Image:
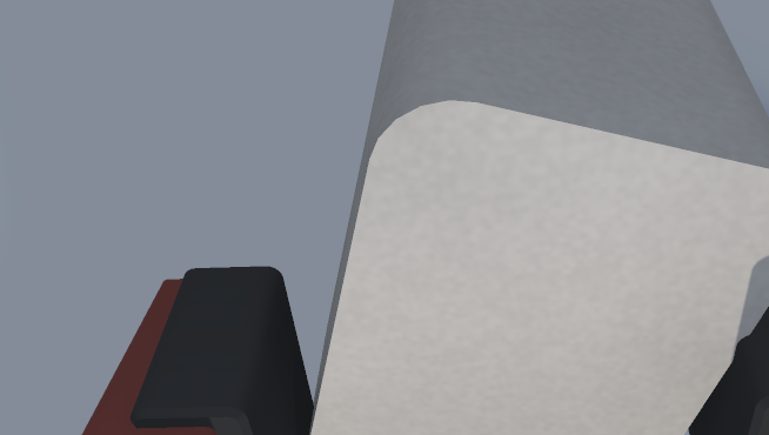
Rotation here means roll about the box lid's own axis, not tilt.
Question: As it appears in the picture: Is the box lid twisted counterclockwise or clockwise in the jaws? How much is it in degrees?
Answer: clockwise, 16.7°
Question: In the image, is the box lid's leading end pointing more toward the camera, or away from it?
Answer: away
